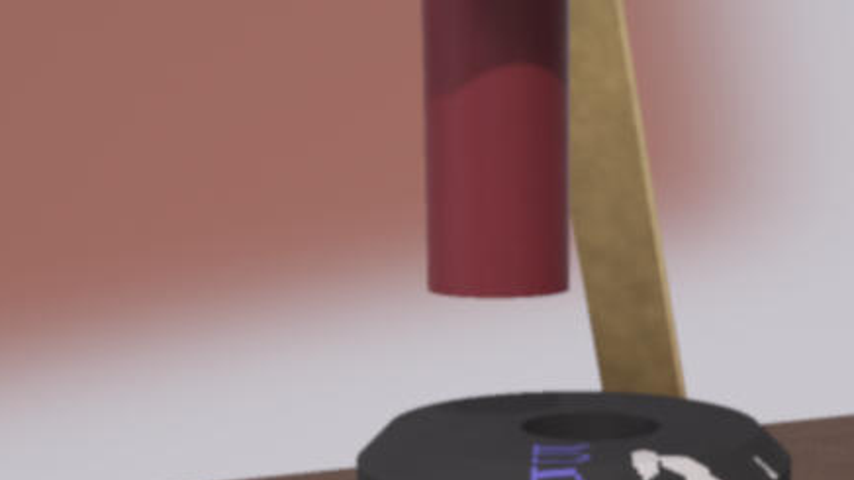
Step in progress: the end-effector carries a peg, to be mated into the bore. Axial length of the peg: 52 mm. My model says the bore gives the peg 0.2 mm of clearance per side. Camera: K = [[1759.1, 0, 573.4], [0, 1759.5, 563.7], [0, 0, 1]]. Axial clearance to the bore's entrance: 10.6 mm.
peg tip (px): [498, 289]
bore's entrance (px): [590, 425]
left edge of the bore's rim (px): [520, 426]
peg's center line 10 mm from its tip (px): [497, 149]
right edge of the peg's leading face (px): [569, 289]
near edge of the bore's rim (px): [592, 440]
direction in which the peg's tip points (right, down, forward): [0.00, 0.96, 0.27]
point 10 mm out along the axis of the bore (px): [590, 293]
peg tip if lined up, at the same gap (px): [590, 285]
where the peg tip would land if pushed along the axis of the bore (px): [500, 431]
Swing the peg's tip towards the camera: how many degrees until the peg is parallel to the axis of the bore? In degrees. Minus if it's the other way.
0
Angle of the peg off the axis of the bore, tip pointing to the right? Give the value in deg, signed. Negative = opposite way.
0
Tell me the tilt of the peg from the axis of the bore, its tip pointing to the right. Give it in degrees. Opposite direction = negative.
0
